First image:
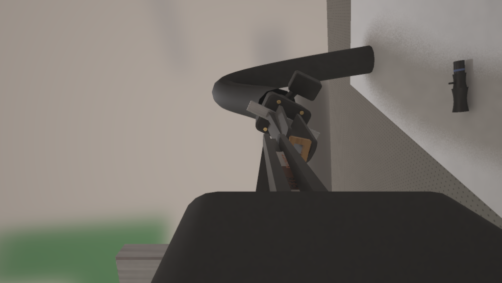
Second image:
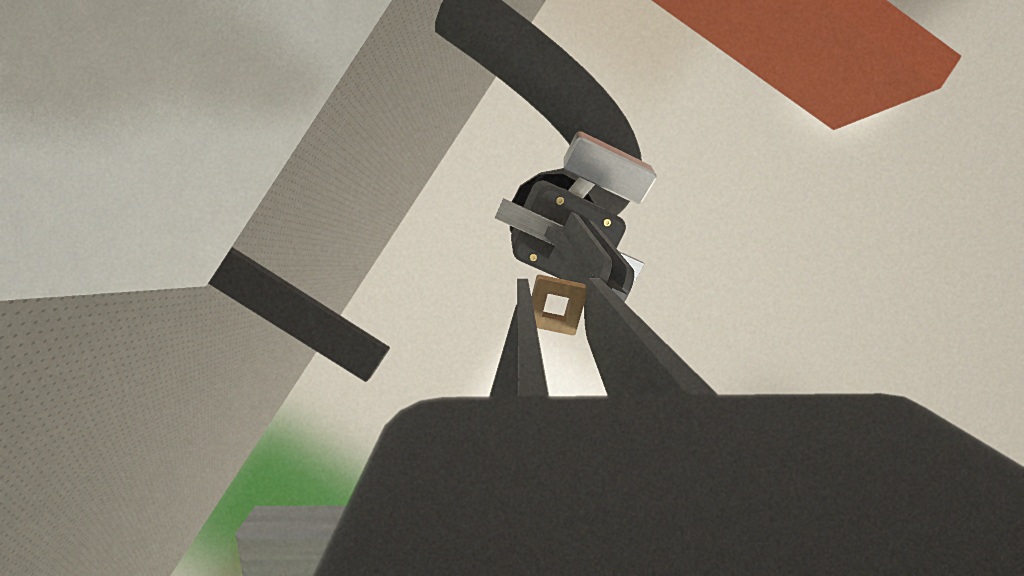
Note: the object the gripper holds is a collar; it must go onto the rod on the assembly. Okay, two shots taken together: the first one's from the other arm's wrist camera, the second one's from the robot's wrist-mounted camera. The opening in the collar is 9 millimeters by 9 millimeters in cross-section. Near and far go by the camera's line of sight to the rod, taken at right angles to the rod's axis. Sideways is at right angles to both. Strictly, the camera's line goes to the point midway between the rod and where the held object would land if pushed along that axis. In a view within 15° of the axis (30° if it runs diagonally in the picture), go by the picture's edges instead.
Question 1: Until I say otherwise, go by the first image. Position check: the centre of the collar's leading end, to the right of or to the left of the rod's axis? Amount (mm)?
right, 17.5 mm
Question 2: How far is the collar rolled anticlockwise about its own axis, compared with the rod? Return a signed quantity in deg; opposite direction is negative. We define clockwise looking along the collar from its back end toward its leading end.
12
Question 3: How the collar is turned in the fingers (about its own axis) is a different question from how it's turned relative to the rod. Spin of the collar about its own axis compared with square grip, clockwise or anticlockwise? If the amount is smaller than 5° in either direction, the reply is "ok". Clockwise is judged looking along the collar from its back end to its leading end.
clockwise
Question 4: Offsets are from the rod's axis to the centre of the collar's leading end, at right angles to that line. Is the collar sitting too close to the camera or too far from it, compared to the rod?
Too far
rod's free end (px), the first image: (271, 142)
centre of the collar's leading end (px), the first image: (298, 149)
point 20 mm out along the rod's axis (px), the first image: (269, 136)
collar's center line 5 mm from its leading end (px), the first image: (297, 148)
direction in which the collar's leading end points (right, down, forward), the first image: [0.02, 0.22, -0.98]
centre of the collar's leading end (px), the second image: (555, 302)
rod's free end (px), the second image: (616, 299)
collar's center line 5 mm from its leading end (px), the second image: (556, 306)
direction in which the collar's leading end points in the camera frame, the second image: [-0.02, -0.31, 0.95]
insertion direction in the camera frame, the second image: [-0.03, -0.26, 0.96]
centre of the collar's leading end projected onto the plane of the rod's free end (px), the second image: (552, 294)
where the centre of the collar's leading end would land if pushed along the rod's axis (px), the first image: (300, 153)
